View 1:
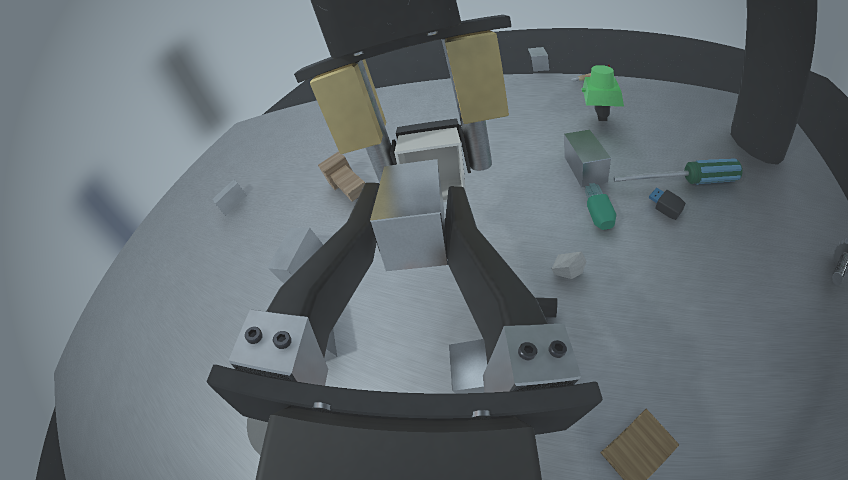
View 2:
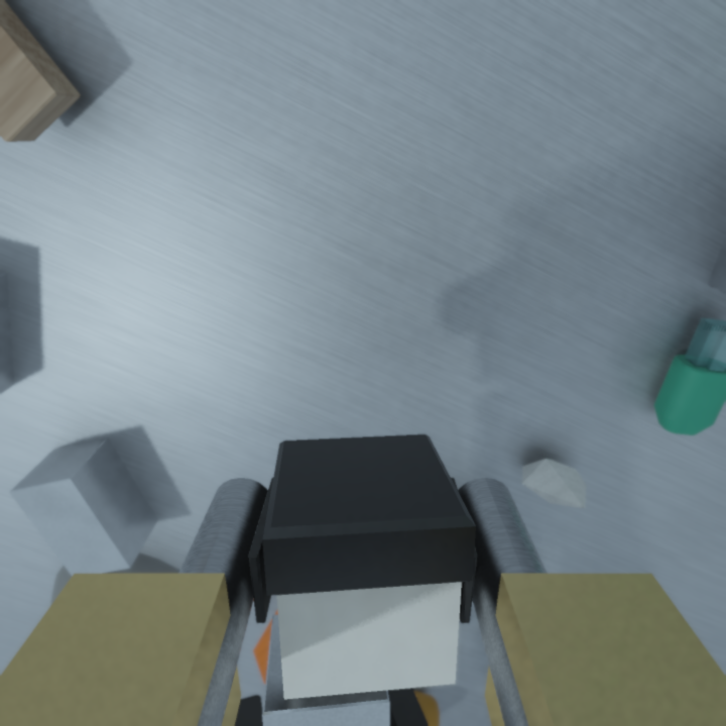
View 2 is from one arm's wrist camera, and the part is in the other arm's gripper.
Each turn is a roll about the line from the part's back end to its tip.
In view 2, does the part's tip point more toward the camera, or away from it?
toward
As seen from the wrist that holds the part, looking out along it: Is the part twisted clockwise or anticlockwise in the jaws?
anticlockwise
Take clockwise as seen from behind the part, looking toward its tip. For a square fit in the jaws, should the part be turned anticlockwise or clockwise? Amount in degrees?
clockwise, 11°
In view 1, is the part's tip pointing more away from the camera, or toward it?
away
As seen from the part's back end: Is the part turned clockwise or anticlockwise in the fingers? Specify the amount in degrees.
anticlockwise, 11°
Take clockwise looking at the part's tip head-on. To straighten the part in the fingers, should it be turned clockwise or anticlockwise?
anticlockwise
